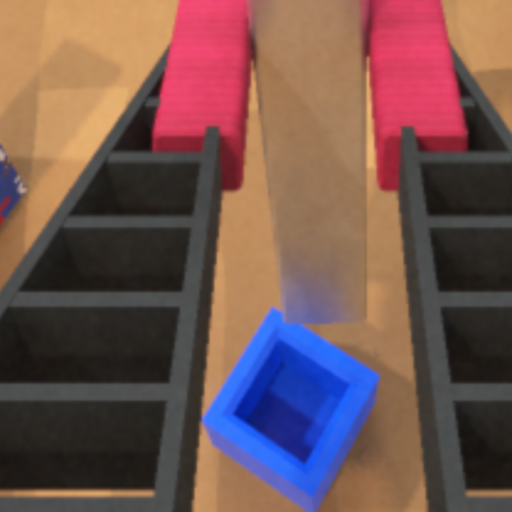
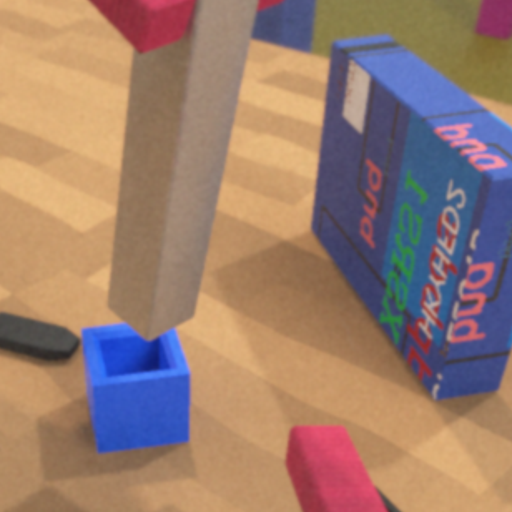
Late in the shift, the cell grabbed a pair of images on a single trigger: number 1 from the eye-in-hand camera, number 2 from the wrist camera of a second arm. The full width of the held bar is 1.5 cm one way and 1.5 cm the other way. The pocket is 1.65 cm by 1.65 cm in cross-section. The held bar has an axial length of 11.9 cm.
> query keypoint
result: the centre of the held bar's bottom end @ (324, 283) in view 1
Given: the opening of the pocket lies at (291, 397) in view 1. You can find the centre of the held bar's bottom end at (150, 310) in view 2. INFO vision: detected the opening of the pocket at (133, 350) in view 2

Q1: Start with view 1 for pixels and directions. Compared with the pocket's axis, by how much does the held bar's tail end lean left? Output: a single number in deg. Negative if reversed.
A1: 1

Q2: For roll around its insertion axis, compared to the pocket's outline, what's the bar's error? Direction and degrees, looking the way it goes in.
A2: Counterclockwise 32°

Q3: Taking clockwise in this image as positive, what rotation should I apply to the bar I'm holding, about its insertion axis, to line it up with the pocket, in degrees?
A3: +32°

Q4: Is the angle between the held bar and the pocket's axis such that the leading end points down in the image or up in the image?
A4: down

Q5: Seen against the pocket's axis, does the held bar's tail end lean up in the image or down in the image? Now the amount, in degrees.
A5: up, 10°

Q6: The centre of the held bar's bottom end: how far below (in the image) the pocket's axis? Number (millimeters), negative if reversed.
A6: -14.4

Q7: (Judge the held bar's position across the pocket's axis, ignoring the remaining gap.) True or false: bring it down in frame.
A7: True
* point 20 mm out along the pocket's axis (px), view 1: (288, 371)
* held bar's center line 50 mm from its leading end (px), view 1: (315, 122)
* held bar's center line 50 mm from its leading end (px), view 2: (180, 111)
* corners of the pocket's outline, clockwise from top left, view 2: (98, 335), (159, 327), (170, 365), (106, 373)
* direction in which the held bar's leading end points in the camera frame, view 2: [-0.06, 0.68, 0.73]
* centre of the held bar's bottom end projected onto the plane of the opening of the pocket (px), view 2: (152, 387)
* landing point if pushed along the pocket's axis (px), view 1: (324, 320)

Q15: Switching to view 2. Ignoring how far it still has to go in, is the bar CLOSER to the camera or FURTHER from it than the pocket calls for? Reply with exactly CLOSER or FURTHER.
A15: CLOSER

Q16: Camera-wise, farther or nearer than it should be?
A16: Nearer
